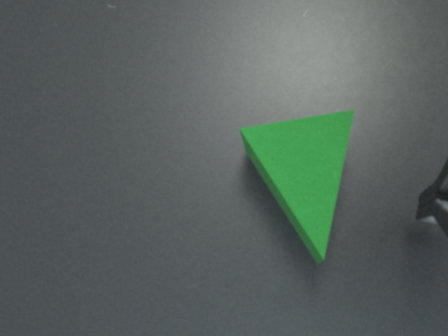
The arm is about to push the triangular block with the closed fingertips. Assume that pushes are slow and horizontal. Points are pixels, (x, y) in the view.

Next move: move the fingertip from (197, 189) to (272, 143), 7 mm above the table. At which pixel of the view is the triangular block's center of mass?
(303, 173)

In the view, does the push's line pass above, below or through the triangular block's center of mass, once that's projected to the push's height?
Above it

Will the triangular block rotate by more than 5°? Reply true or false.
true
